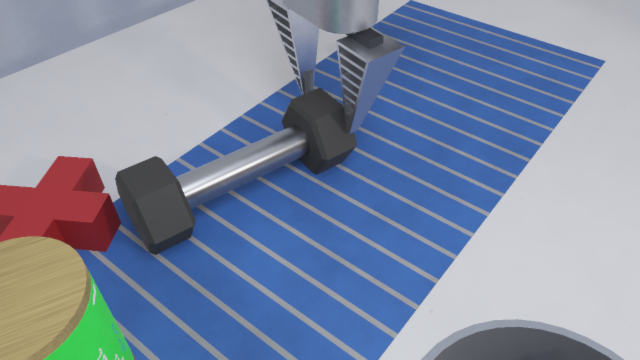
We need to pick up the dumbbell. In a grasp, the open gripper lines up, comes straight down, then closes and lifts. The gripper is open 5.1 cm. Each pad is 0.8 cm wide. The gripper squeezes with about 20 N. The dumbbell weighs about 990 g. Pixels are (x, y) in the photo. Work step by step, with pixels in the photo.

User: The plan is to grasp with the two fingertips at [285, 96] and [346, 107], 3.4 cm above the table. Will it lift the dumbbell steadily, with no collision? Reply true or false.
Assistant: Way in: clear.
The fingers overlap it by 1.1 cm from their tips.
They meet a corner or a slope.
That's too steep for friction to hold.
Answer: false
